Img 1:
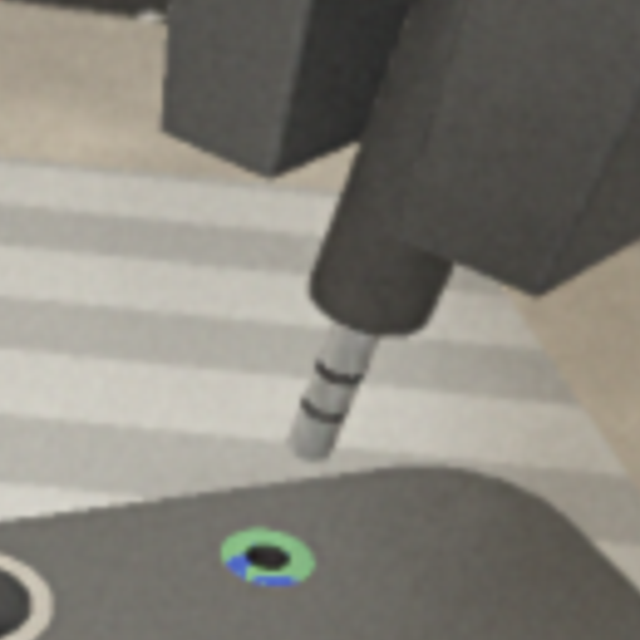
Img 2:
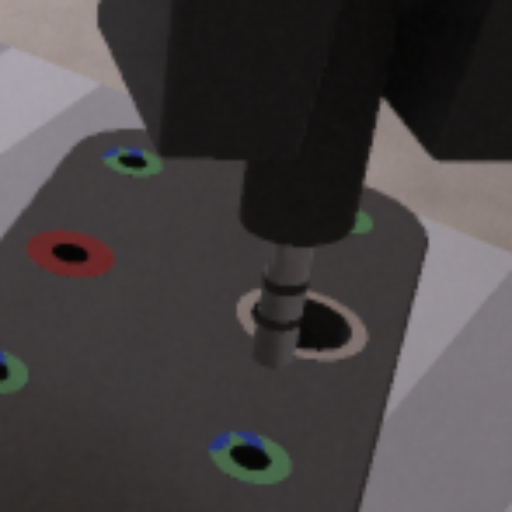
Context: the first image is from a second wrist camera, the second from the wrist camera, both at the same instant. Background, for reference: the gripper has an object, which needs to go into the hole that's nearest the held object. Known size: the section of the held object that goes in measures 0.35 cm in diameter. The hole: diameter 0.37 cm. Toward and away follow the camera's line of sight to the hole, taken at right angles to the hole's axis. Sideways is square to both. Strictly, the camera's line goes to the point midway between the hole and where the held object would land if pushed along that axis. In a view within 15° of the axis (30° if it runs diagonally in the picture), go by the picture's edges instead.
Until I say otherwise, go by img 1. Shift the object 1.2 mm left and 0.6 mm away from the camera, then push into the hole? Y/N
No. Tilt the object's tail end 8° left and 5° away from the camera, pivoting on its tip. Then make that move, and slide it straight in.
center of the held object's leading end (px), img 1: (306, 451)
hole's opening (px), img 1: (267, 557)
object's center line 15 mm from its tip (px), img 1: (373, 287)
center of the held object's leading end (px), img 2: (271, 359)
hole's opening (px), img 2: (250, 457)
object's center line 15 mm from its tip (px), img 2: (298, 206)
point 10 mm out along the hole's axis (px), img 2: (283, 370)
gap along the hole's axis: 11.1 mm
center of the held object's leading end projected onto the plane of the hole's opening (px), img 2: (236, 457)
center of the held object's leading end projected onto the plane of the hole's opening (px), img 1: (281, 564)
